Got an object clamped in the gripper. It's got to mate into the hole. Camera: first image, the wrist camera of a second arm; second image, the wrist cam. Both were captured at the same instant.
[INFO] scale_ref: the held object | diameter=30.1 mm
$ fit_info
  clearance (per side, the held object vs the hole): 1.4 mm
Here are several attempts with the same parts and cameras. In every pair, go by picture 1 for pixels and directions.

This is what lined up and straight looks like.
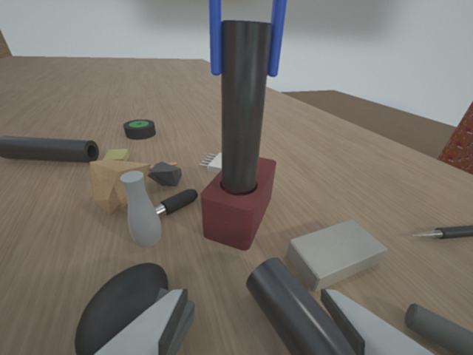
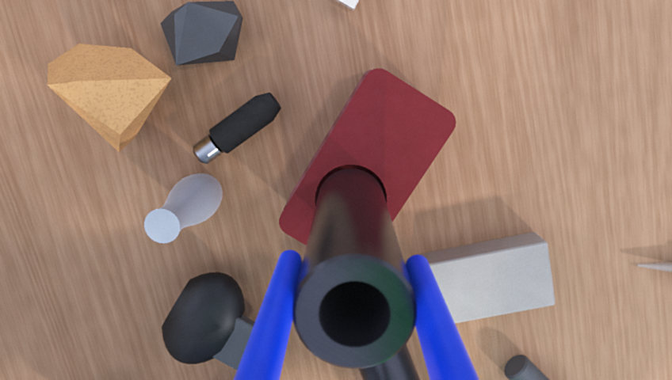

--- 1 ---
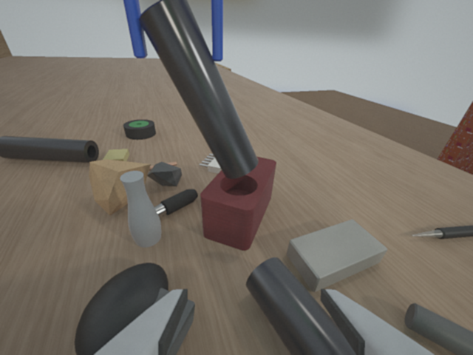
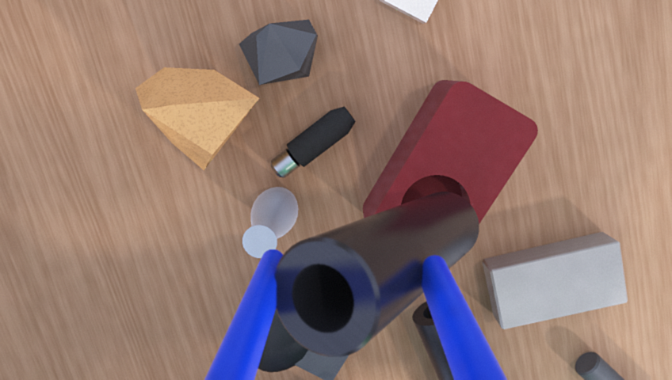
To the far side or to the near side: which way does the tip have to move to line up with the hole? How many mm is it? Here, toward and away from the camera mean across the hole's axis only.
Far side, 2.4 mm

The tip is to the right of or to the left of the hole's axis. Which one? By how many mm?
Right, 1.3 mm

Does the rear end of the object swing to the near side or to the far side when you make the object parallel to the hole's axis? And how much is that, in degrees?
Near side, 2 degrees

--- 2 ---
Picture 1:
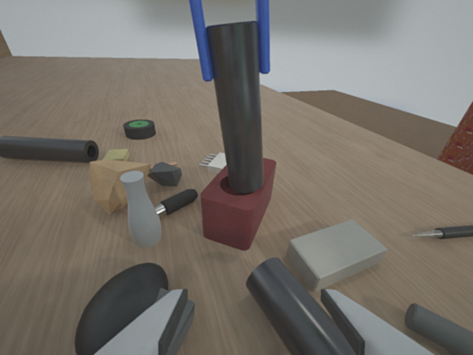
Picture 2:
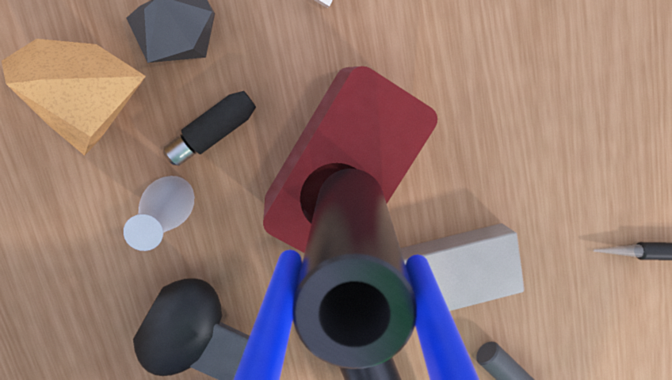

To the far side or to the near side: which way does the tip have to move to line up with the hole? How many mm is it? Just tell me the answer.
Near side, 0.6 mm

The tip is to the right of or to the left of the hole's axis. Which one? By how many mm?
Right, 6.5 mm

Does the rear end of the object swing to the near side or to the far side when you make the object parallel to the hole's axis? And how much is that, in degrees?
Far side, 2 degrees

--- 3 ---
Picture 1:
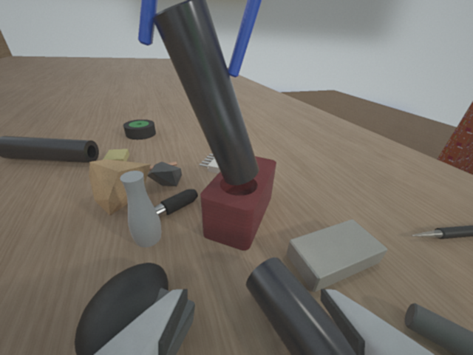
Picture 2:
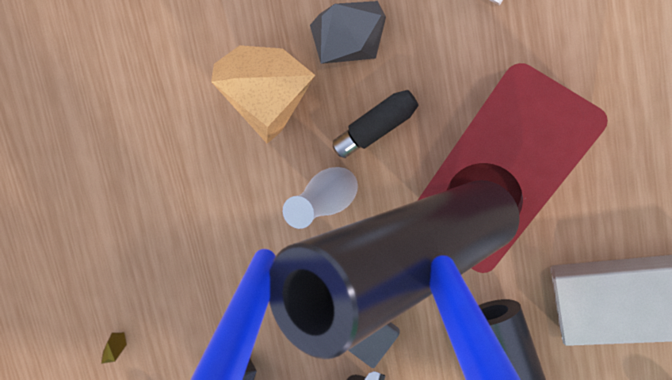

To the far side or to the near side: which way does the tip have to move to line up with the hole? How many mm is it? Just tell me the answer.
Far side, 3.5 mm

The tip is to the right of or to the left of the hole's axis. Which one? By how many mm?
Right, 1.5 mm

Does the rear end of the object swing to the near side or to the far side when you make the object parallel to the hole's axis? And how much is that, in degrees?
Far side, 4 degrees

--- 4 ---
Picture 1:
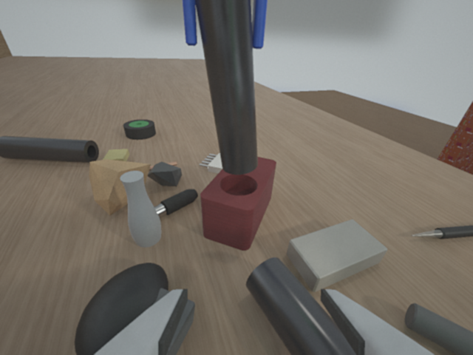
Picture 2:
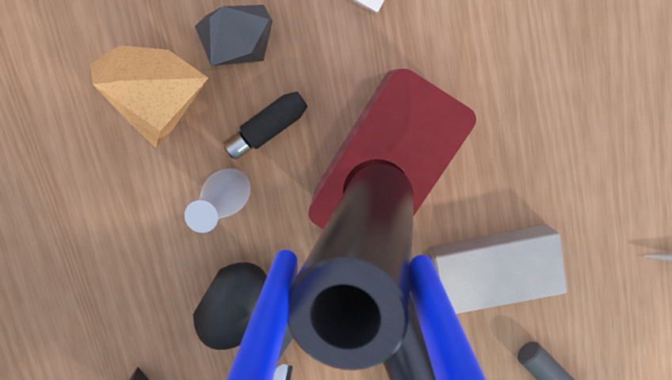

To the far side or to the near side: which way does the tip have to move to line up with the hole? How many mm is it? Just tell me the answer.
Near side, 2.4 mm

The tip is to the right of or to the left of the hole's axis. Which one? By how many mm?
Right, 0.1 mm

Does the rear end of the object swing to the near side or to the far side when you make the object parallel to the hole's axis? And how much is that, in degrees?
Far side, 3 degrees

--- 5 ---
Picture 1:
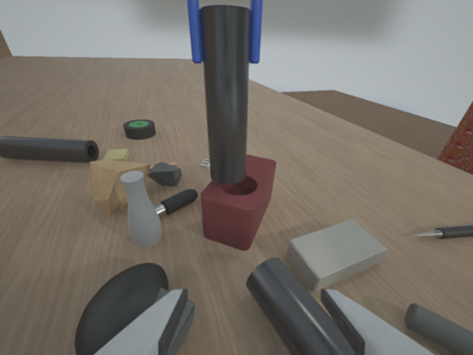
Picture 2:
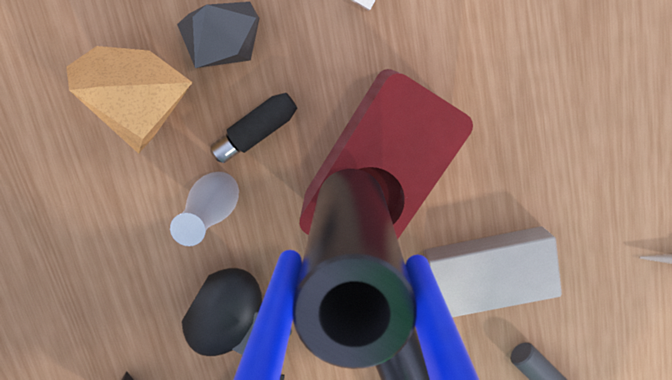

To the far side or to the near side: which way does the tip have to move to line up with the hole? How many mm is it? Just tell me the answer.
Near side, 0.8 mm

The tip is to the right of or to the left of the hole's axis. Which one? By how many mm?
Left, 9.4 mm

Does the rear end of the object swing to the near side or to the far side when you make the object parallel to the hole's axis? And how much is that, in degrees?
Near side, 3 degrees
